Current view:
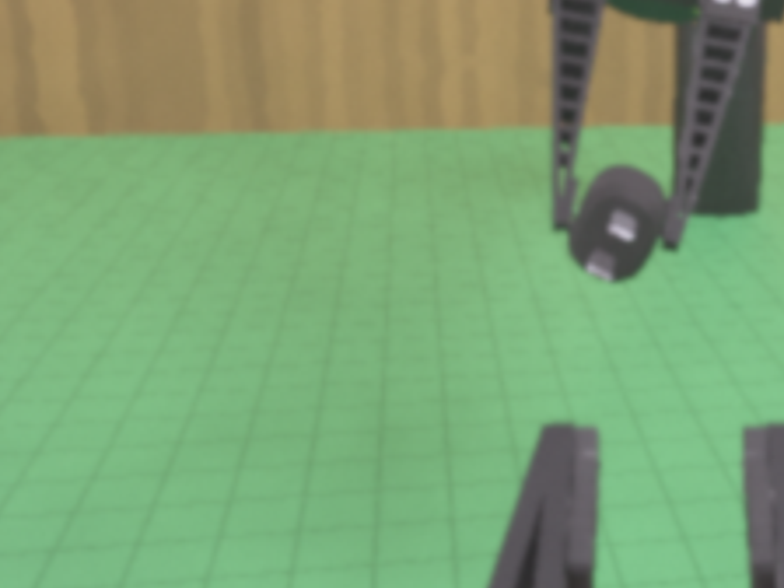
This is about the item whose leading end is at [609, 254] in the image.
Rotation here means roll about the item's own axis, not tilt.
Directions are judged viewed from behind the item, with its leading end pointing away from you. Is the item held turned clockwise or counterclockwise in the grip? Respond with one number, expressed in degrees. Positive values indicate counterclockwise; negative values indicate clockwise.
+17.3
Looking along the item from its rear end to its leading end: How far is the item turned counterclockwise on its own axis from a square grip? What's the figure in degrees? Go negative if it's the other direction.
+17.3
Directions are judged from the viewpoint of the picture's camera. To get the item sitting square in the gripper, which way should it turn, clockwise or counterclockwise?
Counterclockwise
